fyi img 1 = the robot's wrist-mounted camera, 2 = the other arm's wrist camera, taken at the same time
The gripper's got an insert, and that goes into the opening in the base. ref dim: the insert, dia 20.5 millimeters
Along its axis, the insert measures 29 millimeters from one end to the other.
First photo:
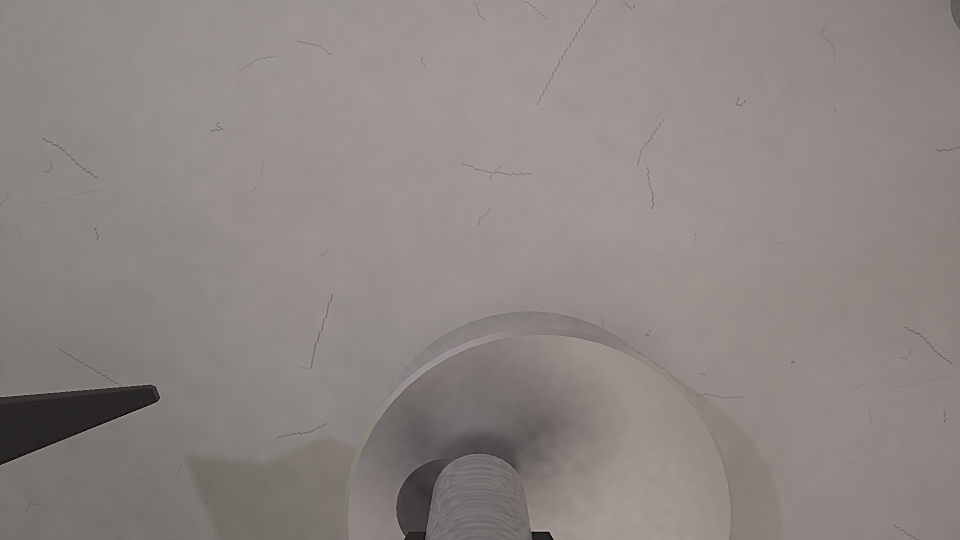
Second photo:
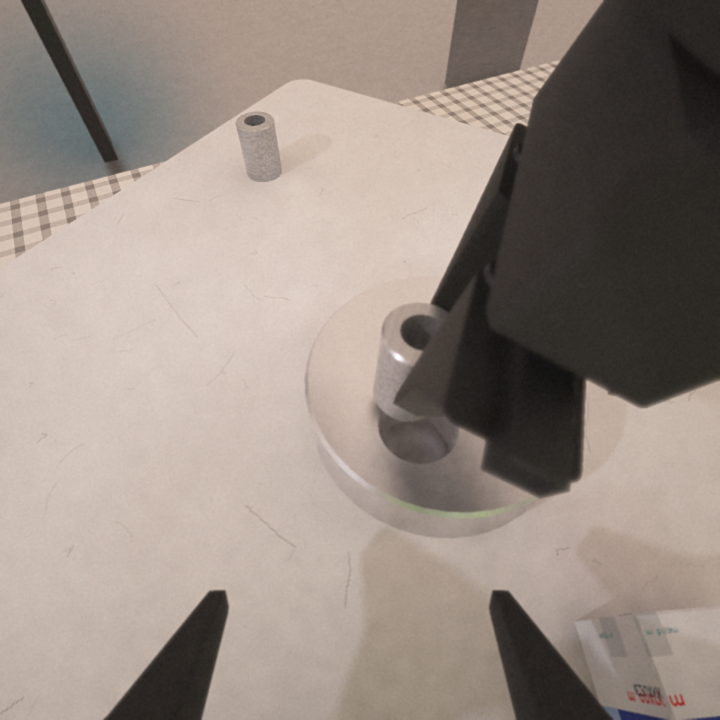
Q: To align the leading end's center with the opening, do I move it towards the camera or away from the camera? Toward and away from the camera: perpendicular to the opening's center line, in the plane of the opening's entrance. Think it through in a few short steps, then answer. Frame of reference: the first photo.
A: The first photo: leading end at (478, 497), opening at (448, 509)
The second photo: leading end at (406, 390), opening at (418, 425)
Let g be the gap along the axis, d the offset away from the first photo's camera, and s the offset to the right in the first photo
s ≈ 6.7 mm
In the first photo it looks -2.9 mm out along the axis: 0.51 g + 0.86 d - 0.04 s = -2.9
In the second photo it looks -6.0 mm across the axis (right is positive): 1.0 d + 0.08 s = -6.0
Solving: g = 5.9 mm, d = -6.5 mm
So: Away
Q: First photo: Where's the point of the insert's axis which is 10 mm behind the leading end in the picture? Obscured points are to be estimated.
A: (478, 526)
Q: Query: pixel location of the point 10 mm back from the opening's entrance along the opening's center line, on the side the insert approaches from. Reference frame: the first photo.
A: (445, 535)
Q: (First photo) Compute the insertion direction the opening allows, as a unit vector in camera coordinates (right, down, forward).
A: [0.00, -0.08, 1.00]
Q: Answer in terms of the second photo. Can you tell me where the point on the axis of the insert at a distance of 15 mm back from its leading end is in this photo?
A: (414, 364)
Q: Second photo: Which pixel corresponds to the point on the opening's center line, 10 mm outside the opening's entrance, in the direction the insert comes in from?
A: (422, 409)
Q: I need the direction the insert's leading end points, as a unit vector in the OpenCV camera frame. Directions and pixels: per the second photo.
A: [-0.05, 0.55, 0.83]
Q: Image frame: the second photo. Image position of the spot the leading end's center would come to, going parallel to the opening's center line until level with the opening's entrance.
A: (404, 400)
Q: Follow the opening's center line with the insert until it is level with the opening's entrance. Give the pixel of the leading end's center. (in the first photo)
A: (478, 483)
